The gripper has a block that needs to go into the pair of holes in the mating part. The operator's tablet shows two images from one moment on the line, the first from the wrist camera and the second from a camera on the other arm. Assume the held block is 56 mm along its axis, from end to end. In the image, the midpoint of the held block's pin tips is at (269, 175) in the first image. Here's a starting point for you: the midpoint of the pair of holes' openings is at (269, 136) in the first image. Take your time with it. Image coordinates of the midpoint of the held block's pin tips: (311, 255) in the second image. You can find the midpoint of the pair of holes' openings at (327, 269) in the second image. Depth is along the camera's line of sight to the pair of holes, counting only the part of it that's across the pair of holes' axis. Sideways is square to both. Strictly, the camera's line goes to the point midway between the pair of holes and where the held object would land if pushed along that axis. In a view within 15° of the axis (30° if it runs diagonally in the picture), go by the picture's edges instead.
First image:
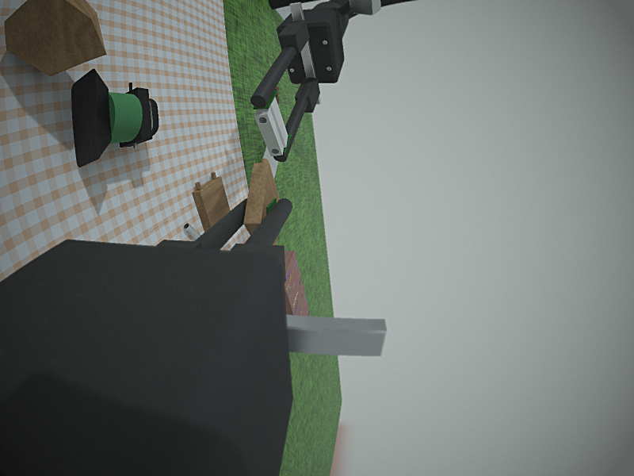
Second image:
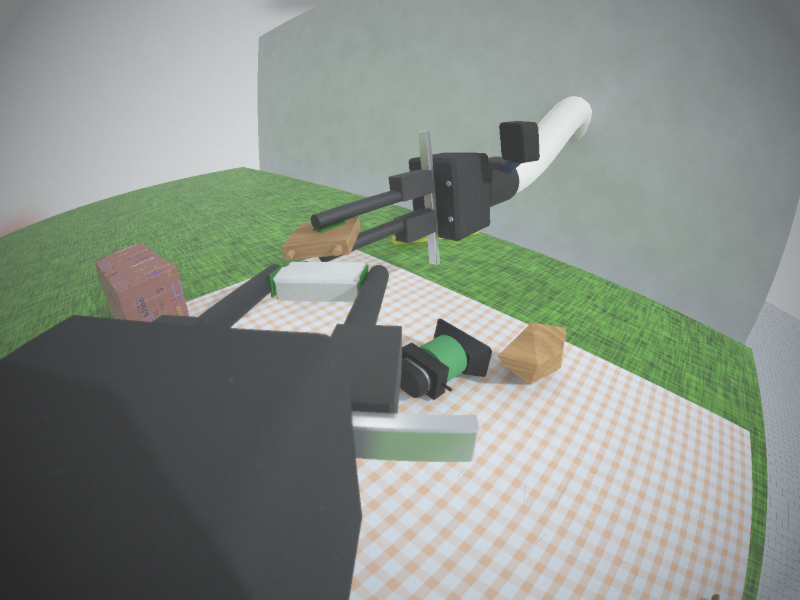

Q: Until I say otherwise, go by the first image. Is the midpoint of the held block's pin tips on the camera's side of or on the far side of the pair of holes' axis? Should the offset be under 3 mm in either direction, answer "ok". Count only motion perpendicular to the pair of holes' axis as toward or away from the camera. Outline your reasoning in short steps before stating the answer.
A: The first image: leading end at (269, 175), pair of holes at (269, 136)
The second image: leading end at (311, 255), pair of holes at (327, 269)
Let g be the gap along the axis, d the offset away from the first image's camera, and s the offset to the right in the first image
s ≈ 6.0 mm
In the first image it looks 28.8 mm out along the axis: 0.7 g + 0.72 d - 0.01 s = 28.8
In the second image it looks 3.4 mm out along the axis: 0.48 g - 0.72 d + 0.49 s = 3.4
Solving: g = 24.8 mm, d = 15.9 mm
So: far side

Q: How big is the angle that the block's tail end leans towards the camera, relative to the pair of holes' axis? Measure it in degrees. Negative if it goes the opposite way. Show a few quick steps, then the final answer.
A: Leading end at (269, 175)
30 mm back along its center line: (265, 207)
If it were straight, that would be at (263, 207)
The difference has a component of 0.3 px towards the camera
At about 0.73 px/mm, that's 0.3 / 0.73 = 0.4 mm
Its tail end leans asin(0.4 / 30) = 1° that way, so its leading end points away from the camera
So: 1

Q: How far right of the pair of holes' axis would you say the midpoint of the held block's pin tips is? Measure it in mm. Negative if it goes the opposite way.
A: 6.0

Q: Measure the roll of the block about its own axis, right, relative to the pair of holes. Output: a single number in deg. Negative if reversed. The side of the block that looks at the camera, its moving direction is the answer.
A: 6
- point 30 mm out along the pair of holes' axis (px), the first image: (262, 165)
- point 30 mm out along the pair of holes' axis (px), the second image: (338, 250)
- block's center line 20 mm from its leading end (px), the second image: (319, 243)
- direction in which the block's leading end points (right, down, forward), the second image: [-0.05, 0.53, -0.85]
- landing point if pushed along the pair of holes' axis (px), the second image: (300, 271)
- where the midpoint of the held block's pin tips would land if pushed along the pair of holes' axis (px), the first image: (273, 151)

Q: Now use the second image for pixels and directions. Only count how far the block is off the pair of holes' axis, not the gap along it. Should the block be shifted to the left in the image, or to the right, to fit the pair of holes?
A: It should be shifted to the right.
